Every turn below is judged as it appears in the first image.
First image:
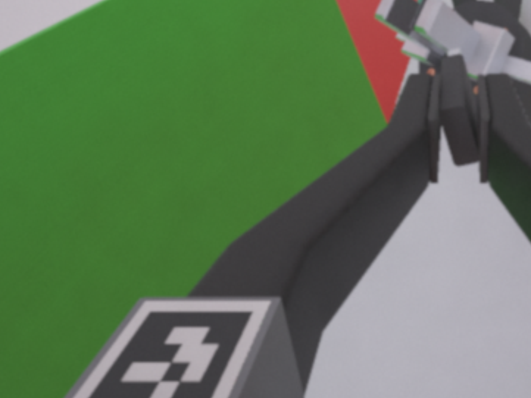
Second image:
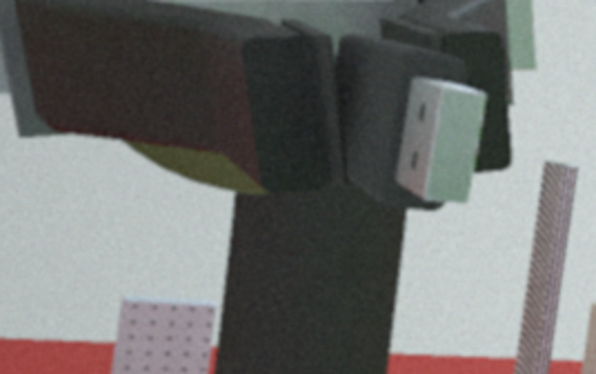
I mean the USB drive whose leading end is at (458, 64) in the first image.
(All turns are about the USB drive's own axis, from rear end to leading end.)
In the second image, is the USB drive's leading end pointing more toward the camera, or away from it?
Toward
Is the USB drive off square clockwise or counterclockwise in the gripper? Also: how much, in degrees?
Counterclockwise, 14.1°
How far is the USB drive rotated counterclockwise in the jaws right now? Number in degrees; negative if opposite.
14.1
